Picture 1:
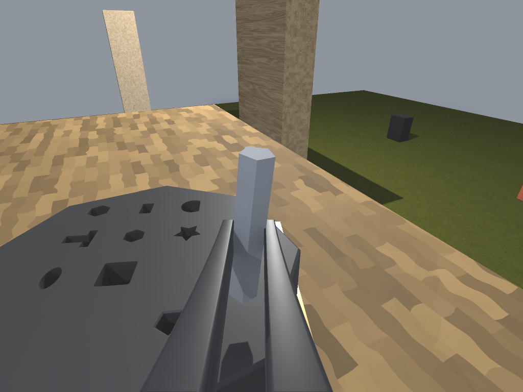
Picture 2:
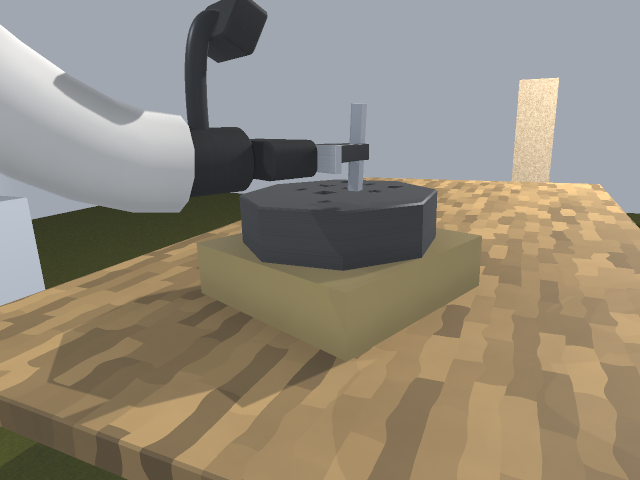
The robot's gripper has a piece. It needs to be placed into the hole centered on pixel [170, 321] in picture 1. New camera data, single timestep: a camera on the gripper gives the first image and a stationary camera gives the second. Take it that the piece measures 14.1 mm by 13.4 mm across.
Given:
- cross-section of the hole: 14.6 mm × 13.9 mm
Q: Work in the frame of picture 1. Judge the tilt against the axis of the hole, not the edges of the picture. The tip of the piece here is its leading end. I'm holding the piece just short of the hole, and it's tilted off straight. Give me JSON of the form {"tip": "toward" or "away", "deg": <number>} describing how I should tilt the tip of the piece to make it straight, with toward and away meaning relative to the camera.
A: {"tip": "toward", "deg": 2.4}
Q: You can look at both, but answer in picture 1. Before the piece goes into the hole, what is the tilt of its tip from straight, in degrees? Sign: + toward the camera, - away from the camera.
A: -2.4°
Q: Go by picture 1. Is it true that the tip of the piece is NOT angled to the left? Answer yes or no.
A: no
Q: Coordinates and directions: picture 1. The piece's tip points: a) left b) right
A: a
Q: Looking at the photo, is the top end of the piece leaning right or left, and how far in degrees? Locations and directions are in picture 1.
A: Right, 5.4°
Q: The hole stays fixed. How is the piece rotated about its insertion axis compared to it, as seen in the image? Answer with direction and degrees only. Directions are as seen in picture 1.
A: clockwise 5.8 degrees
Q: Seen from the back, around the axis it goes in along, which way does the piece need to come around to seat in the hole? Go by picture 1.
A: Counterclockwise
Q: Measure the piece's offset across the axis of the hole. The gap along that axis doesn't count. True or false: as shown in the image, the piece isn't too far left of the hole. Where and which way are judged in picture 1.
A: True
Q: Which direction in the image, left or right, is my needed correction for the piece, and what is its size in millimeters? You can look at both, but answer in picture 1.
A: Left, 38.5 mm
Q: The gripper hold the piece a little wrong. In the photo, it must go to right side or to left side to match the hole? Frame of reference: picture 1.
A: Left side
